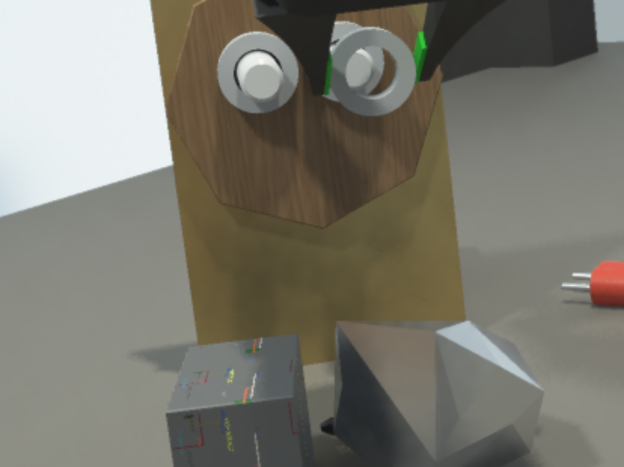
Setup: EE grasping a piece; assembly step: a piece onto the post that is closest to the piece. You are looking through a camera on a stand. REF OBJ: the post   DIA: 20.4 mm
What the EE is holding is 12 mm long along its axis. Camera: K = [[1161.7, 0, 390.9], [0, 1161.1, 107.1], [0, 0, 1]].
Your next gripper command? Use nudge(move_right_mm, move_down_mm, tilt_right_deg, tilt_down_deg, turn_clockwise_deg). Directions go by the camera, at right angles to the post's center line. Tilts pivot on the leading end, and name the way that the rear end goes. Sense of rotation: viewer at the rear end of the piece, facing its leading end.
nudge(-5.8, 0.8, 2, 0, 0)
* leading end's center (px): [369, 70]
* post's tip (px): [353, 69]
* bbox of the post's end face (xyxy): [336, 52, 371, 86]
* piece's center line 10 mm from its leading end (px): [371, 72]
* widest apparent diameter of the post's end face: 35 px
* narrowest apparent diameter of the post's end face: 34 px
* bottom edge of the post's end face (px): [354, 86]
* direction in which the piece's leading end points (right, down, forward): [-0.12, -0.13, 0.98]
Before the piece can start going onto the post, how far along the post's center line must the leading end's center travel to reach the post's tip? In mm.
Hard to tell when looking along the axis: about 0 to 47 mm. A look from the side would help.
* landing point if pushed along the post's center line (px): [366, 67]
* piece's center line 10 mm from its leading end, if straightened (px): [372, 72]
